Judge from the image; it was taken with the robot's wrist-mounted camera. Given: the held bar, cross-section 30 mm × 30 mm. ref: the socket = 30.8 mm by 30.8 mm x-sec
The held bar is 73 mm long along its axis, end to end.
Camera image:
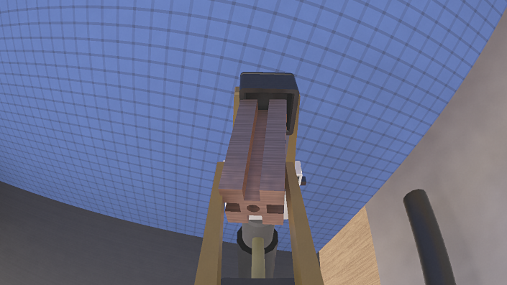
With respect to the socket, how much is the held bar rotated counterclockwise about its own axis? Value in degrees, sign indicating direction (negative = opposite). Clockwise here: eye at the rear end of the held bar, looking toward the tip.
6
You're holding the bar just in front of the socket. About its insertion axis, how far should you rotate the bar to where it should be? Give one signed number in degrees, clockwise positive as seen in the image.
+6°
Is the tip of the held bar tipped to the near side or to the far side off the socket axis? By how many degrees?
0°
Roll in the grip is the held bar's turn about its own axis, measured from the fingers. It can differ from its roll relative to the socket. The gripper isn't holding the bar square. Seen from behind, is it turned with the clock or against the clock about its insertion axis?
It's turned against the clock.
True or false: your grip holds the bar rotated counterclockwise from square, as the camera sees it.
True
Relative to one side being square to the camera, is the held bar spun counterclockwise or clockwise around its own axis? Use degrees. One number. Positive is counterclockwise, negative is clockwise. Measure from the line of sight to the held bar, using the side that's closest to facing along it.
8
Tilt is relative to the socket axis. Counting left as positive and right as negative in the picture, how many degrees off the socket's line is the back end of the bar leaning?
7°
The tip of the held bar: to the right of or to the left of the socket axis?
left
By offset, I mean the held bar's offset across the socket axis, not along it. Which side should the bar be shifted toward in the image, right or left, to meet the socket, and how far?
Right, 2.8 mm
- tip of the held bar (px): (264, 117)
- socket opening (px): (268, 113)
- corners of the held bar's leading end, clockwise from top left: (240, 99), (286, 99), (286, 134), (244, 134)
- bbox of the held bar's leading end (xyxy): [240, 99, 286, 134]
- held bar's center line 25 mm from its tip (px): (261, 142)
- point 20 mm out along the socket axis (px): (269, 131)
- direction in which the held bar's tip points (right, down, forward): [0.09, -0.75, 0.66]
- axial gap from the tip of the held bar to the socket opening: 3.7 mm
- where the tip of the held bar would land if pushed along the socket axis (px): (264, 114)
